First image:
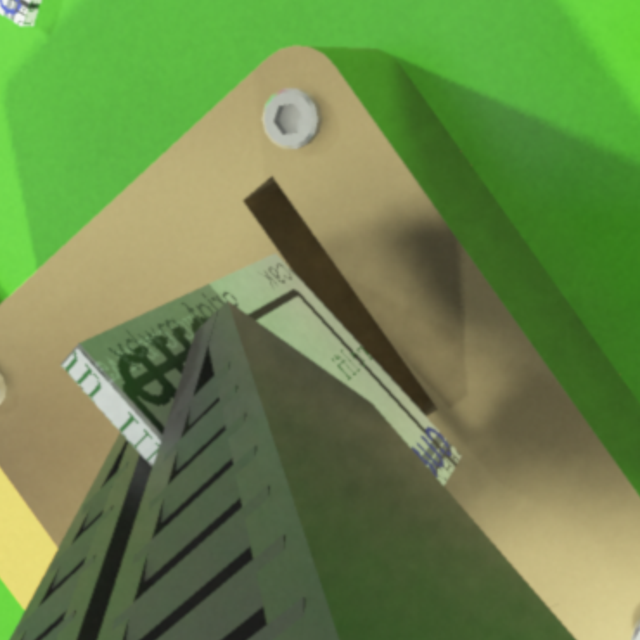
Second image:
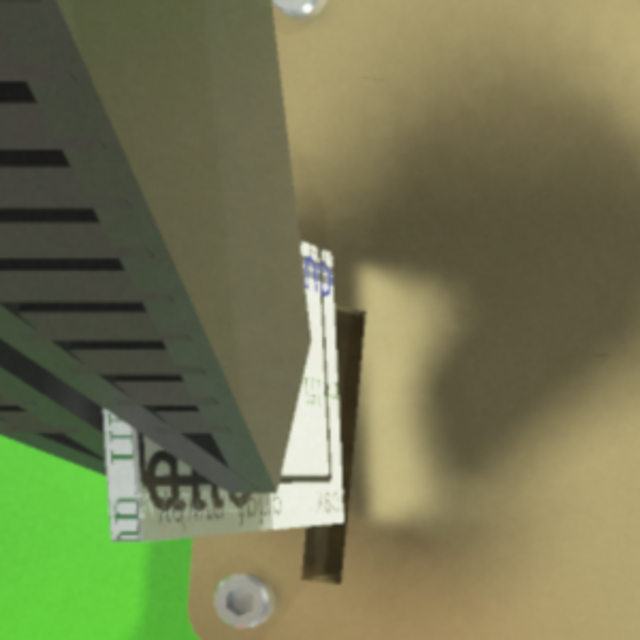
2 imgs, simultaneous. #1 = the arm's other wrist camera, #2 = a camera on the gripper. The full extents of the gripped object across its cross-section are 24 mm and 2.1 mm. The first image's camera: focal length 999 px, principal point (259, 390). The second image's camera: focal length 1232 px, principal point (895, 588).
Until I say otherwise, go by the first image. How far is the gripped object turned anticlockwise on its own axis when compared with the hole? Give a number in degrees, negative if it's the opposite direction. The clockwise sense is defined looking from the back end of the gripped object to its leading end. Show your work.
Across its leading end, its midline runs from (268, 260) to (453, 462)
Matched to the hole, that would run from (281, 249) to (439, 471)
So it's rolled about 8° anticlockwise
Answer: +8
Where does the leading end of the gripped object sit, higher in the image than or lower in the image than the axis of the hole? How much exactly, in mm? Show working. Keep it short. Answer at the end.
Leading end at (360, 360), hole at (339, 304)
Gap along the axis ≈ 3.1 mm
Pushed straight in, it lands at (370, 351)
Its miss has a component of 44.3 px toward the bottom of the picture
Scale that way ≈ 10.7 px/mm
Offset = 44.3 / 10.7 = 4.1 mm
Answer: Lower, 4.1 mm
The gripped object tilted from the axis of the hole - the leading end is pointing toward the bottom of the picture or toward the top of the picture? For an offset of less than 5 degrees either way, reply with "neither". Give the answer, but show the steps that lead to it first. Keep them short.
Leading end at (360, 360)
10 mm back along its center line: (322, 394)
If it were straight, that would be at (322, 394)
The difference has a component of 0.0 px toward the top of the picture
At about 11.97 px/mm, that's 0.0 / 11.97 = 0.0 mm
Its back end leans asin(0.0 / 10) = 0° that way
Answer: neither
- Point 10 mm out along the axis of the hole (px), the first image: (300, 330)
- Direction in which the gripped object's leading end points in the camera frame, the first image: [0.39, -0.29, 0.87]
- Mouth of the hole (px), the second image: (333, 446)
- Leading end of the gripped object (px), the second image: (326, 389)
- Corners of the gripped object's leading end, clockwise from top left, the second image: (308, 254), (332, 254), (344, 521), (321, 522)
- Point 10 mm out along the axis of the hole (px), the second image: (283, 444)
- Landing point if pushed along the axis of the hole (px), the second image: (340, 391)
